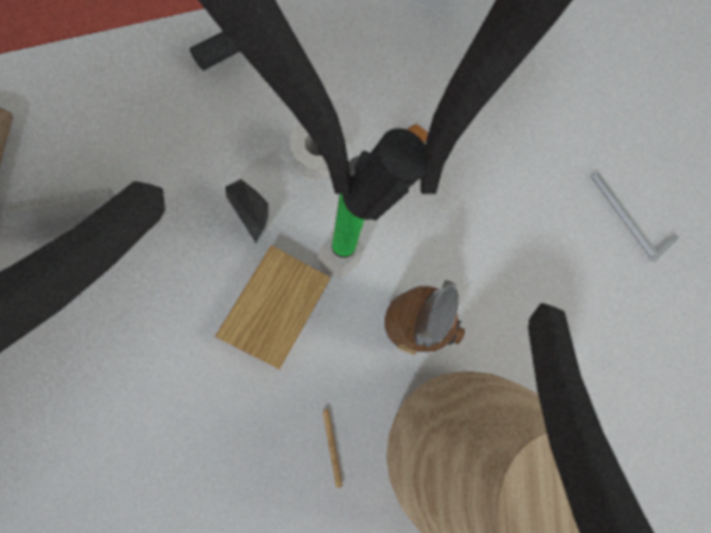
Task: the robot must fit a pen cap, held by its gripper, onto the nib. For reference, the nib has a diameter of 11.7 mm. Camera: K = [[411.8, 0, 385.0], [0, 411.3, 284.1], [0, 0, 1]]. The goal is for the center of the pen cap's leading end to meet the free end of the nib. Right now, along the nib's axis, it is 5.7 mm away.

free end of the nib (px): (365, 154)
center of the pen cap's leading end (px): (363, 199)
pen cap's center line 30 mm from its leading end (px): (405, 153)
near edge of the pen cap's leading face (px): (358, 219)
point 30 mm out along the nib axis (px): (378, 97)
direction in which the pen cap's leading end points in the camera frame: [-0.40, 0.20, 0.89]
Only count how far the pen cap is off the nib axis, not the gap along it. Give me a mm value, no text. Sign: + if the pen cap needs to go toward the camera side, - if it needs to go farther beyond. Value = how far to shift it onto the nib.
-19.0
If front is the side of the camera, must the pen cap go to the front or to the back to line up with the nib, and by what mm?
To the back, 19.0 mm.
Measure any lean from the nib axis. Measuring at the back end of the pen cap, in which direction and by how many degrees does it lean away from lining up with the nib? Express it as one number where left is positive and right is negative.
-14°
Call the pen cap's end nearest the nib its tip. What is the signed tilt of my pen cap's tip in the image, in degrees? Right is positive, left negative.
-14°
